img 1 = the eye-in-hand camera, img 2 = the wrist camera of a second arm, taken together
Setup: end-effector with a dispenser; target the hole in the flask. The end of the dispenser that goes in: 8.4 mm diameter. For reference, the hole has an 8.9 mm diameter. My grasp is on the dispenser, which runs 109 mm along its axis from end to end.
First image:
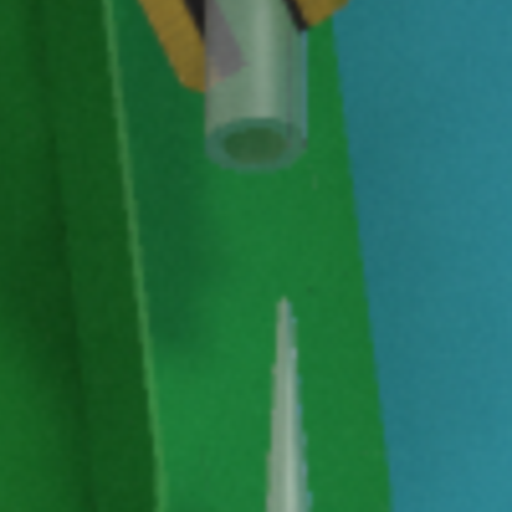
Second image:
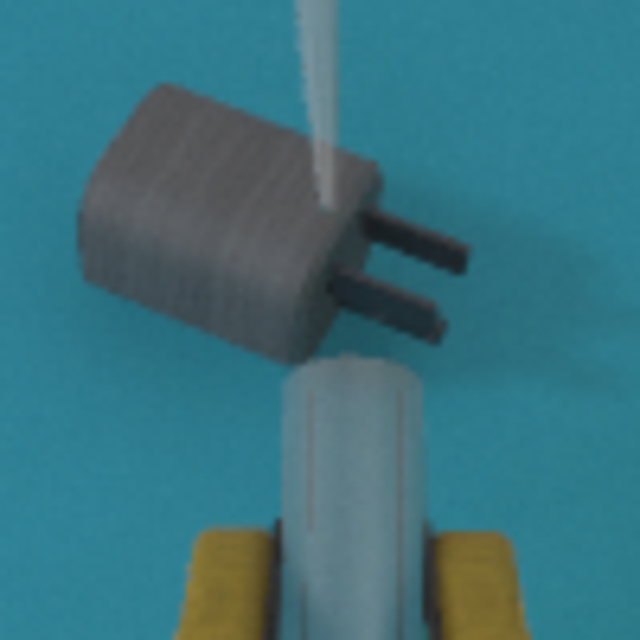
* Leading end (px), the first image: (285, 303)
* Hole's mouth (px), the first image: (255, 145)
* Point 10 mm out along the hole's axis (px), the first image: (255, 215)
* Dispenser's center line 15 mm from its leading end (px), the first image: (286, 407)
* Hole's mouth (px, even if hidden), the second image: (353, 388)
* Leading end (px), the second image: (328, 212)
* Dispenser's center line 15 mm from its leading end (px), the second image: (321, 93)
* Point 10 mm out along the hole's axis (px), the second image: (353, 301)
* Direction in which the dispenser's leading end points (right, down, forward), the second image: [0.02, 0.88, -0.47]
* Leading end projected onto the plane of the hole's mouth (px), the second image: (326, 401)
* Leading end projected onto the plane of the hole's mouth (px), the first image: (284, 145)
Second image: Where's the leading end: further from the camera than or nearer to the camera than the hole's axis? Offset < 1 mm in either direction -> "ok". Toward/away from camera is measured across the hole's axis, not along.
Further
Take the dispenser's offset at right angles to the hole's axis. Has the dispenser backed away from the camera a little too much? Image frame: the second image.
Yes
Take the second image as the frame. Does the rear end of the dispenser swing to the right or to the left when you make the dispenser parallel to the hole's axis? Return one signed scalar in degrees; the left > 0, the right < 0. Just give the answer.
-3
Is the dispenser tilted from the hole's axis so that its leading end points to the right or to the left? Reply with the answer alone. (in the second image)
Right
